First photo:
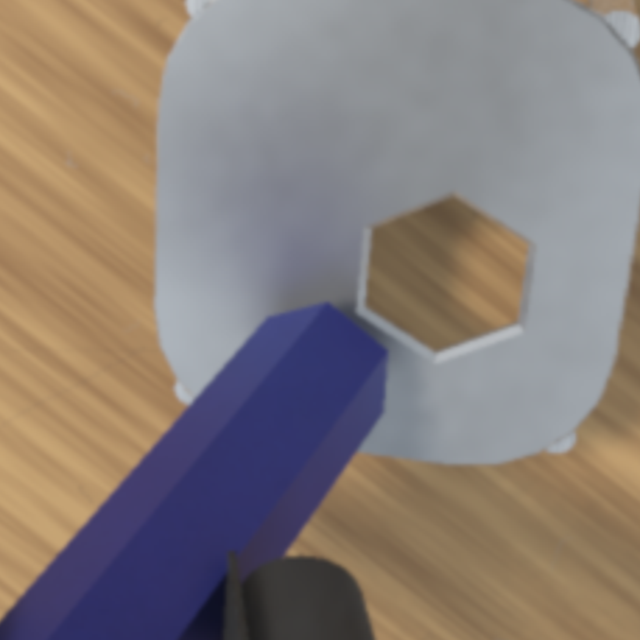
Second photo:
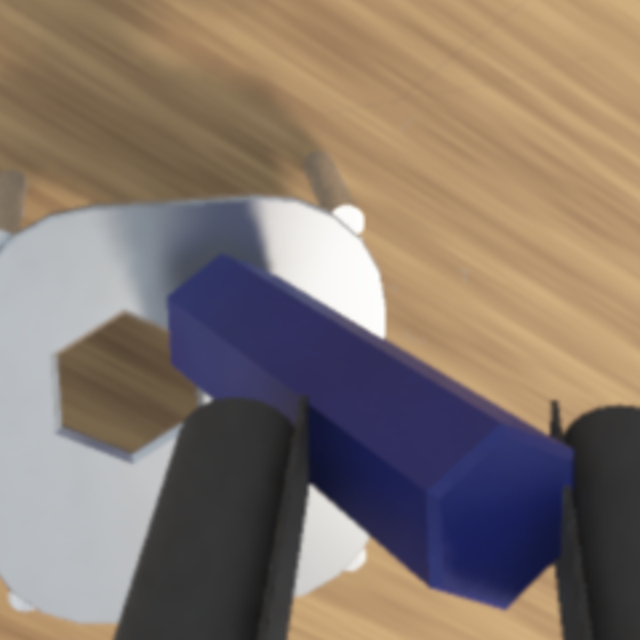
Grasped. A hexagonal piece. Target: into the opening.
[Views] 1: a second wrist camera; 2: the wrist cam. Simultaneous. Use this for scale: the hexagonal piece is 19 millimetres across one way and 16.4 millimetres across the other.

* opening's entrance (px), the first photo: (444, 279)
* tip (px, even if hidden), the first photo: (327, 360)
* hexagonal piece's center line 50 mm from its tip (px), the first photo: (135, 606)
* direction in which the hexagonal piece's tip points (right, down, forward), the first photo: [0.52, -0.44, 0.73]
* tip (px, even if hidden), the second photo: (223, 317)
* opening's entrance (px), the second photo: (128, 387)
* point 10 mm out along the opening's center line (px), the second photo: (130, 421)
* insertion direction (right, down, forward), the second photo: [-0.21, -0.25, 0.94]
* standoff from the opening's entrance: 4 mm
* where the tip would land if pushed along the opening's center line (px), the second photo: (220, 306)
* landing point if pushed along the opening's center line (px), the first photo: (331, 346)
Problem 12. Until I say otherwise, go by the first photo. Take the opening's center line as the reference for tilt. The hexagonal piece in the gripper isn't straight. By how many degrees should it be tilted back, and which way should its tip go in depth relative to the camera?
7°, tip away from the camera
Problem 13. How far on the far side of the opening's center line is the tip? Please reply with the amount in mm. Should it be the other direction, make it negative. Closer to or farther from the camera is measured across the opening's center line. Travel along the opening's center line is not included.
12
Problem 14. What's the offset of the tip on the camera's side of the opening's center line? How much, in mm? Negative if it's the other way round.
-12
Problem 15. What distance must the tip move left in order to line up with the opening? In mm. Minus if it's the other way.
-13
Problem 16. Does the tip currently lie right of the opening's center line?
no
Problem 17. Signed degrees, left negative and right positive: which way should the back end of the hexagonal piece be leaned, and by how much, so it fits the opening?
+17°
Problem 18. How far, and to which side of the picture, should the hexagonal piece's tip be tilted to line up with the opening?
17° to the left
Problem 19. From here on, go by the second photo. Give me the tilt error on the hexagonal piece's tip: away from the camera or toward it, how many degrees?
Away from the camera, 5°
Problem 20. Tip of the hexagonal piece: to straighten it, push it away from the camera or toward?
Toward
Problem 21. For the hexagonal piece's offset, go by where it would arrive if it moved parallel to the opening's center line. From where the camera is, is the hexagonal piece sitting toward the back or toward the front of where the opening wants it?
front
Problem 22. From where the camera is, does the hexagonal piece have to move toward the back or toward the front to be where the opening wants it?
back
